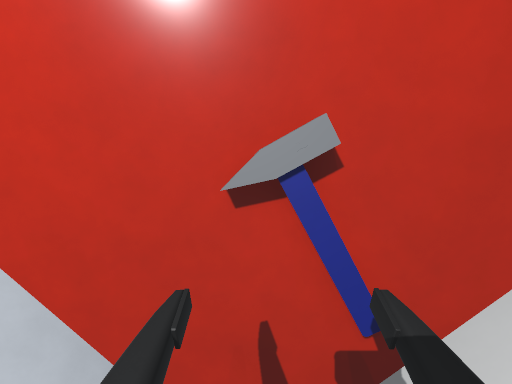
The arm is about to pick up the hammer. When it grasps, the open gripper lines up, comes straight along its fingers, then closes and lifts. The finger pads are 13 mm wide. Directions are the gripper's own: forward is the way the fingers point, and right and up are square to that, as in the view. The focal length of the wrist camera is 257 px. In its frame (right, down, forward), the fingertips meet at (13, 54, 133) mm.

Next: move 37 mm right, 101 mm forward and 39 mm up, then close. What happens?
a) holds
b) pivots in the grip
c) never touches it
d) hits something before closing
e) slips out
d

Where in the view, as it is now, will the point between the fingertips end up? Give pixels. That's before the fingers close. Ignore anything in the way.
(318, 161)

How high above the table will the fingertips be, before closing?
19 mm

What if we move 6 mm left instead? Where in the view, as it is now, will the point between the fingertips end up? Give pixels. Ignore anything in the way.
(268, 297)

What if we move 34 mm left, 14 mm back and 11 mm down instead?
(211, 336)

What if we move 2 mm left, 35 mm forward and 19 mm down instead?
(272, 276)
